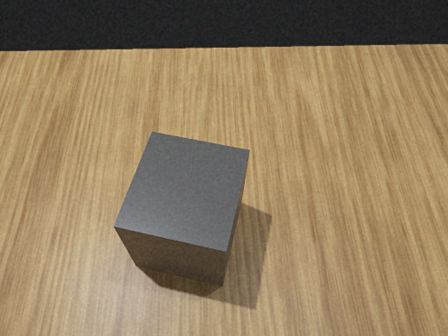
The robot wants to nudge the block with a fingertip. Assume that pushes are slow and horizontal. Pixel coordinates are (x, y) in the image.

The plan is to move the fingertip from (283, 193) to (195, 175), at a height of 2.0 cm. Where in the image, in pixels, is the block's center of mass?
(188, 212)

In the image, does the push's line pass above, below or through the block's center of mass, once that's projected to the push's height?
Above it

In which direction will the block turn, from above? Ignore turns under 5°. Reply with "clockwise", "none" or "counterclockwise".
counterclockwise
